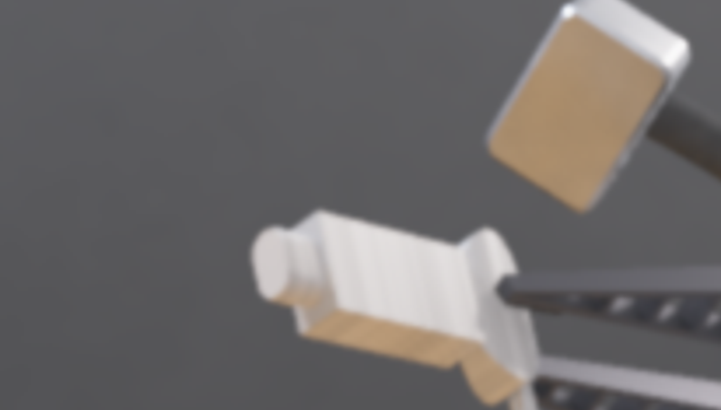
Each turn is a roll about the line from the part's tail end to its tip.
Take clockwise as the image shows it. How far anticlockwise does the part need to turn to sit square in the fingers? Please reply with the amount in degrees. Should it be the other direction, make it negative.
22
